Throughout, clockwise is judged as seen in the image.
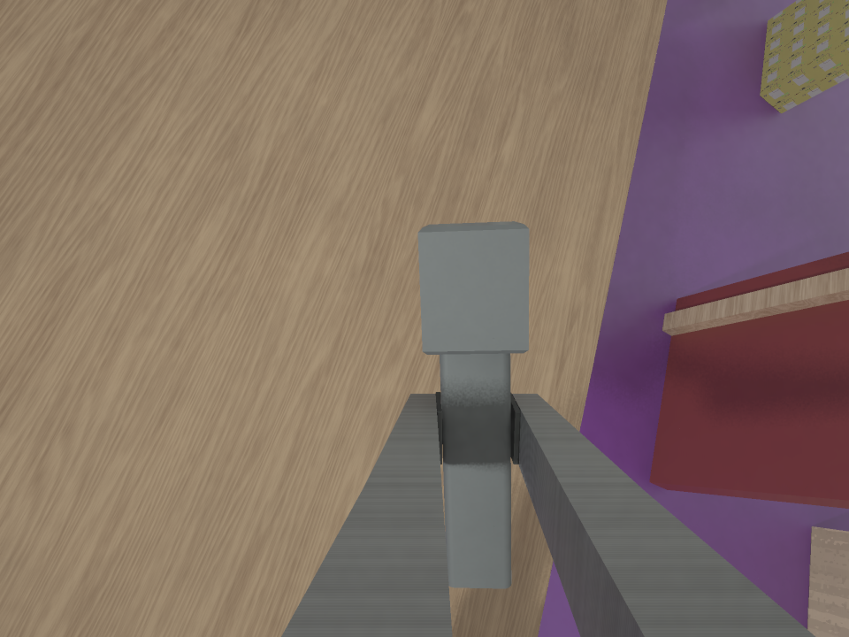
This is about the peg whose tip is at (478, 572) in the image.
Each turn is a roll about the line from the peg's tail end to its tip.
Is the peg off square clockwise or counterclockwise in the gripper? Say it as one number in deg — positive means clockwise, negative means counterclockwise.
4.2

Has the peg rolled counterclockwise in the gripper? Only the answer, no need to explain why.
no
